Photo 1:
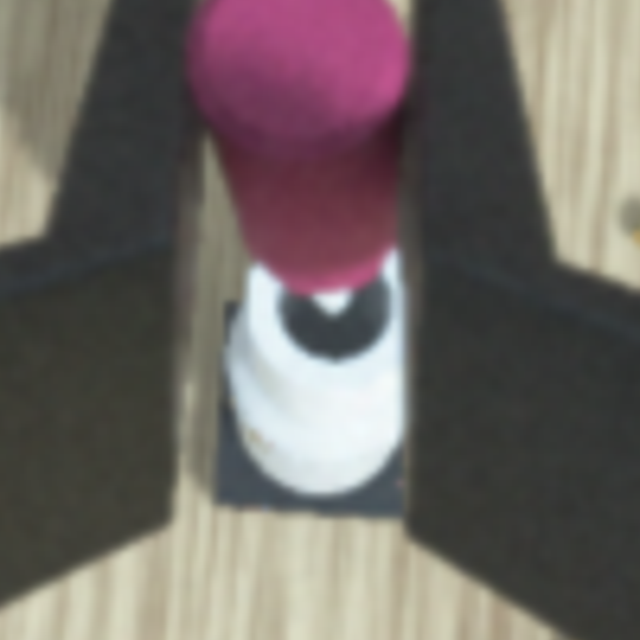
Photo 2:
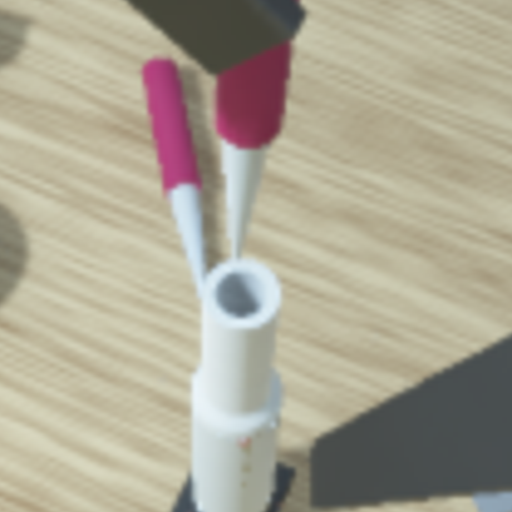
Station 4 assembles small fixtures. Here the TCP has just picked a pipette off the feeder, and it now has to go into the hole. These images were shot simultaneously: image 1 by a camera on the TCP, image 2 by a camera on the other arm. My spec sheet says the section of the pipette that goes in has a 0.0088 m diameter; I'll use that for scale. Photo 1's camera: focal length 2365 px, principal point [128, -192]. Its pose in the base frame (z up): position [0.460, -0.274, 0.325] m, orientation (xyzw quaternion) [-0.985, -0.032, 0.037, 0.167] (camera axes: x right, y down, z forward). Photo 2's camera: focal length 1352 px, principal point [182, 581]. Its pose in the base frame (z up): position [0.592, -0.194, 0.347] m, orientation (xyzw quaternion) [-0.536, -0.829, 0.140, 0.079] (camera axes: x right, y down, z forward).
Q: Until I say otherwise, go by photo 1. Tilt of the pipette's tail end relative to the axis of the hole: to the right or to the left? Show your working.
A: Tip at [333, 300]
50 mm back along its center line: [315, 179]
If it were straight, that would be at [348, 195]
The difference has a component of 32.4 px to the left
At about 15.51 px/mm, that's 32.4 / 15.51 = 2.1 mm
Its tail end leans asin(2.1 / 50) = 2° that way, so its tip points to the right
Answer: Left
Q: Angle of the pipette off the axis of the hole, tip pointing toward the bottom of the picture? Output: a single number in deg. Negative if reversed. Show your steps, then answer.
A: Tip at [333, 300]
50 mm back along its center line: [315, 179]
If it were straight, that would be at [348, 195]
The difference has a component of 16.5 px toward the top of the picture
At about 15.41 px/mm, that's 16.5 / 15.41 = 1.1 mm
Its tail end leans asin(1.1 / 50) = 1° that way, so its tip points toward the bottom of the picture
Answer: 1
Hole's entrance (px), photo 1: [334, 303]
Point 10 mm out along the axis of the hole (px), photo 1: [336, 287]
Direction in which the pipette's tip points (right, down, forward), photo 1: [0.10, 0.35, 0.93]
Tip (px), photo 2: [236, 257]
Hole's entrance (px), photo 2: [241, 294]
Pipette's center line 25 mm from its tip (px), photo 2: [243, 174]
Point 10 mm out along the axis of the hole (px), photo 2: [242, 266]
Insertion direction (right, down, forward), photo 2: [0.02, 0.32, 0.95]
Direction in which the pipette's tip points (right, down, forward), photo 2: [-0.02, 0.35, 0.94]
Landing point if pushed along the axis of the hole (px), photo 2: [234, 290]
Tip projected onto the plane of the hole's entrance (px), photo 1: [330, 319]
